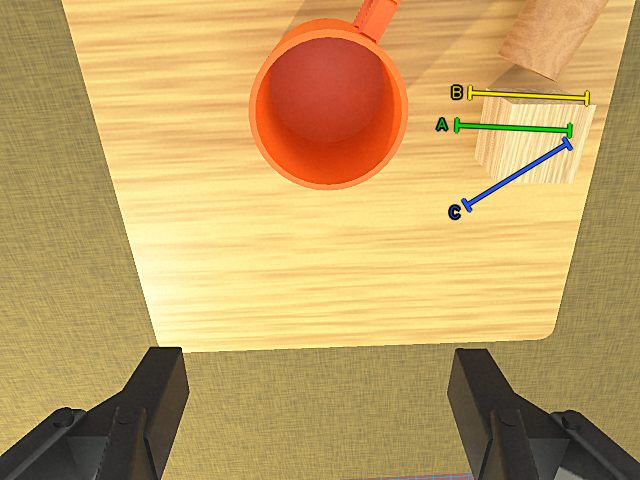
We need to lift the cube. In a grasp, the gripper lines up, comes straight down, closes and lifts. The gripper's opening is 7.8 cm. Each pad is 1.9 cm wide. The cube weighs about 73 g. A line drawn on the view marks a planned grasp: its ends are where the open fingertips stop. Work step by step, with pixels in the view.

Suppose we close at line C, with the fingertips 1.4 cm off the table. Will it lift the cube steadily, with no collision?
Open fingertips: (466, 205) and (567, 143)
Way in: clear.
The fingers overlap it by 3.5 cm from their tips.
They meet a corner or a slope.
That's too steep for friction to hold.
Answer: No.
